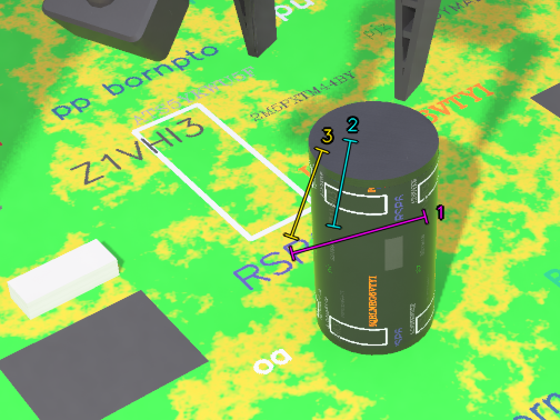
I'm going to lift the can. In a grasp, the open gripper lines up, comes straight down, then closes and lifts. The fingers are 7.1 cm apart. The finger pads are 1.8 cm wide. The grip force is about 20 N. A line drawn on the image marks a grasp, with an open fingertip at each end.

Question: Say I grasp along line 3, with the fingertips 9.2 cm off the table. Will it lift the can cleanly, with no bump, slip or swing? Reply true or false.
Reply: false
